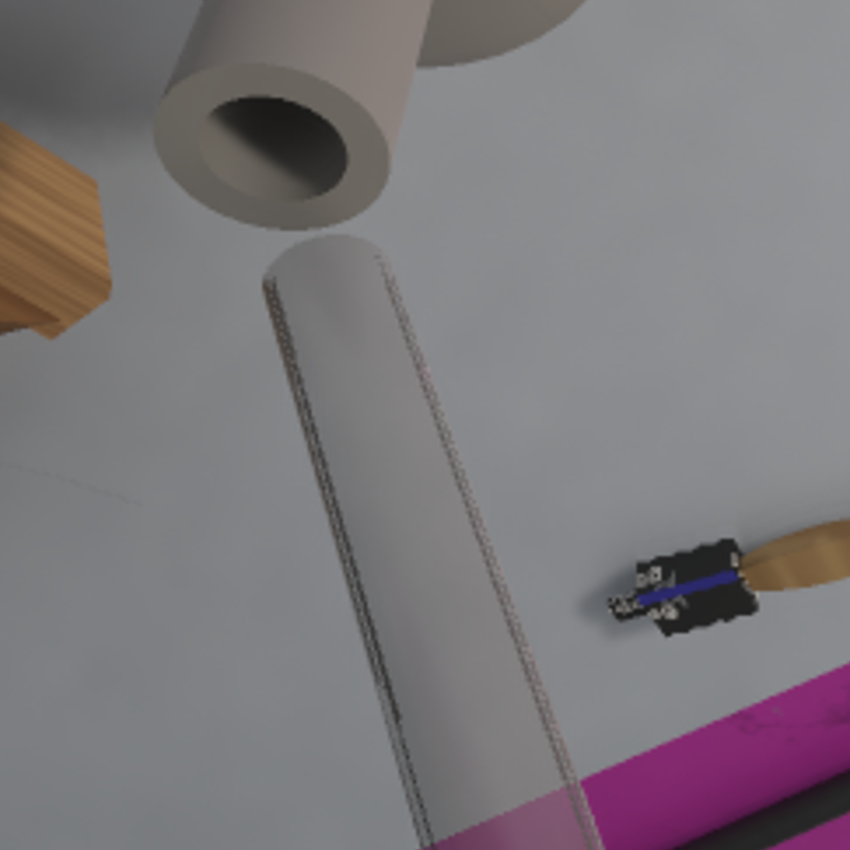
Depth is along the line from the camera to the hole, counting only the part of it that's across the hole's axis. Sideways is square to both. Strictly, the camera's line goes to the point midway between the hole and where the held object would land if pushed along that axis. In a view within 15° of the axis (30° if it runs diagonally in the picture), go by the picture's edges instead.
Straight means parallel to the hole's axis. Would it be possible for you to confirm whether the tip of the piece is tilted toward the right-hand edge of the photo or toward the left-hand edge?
It is tilted toward the left-hand edge.

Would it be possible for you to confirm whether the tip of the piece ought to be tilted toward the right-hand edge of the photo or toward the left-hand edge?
It ought to be tilted toward the right-hand edge.

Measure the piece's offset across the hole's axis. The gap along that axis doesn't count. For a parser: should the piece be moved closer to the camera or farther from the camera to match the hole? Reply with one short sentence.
It should be moved closer to the camera.

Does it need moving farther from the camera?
No.

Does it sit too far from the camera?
Yes.

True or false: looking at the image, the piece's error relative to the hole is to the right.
True

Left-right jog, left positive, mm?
5 mm

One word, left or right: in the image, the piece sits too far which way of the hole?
right
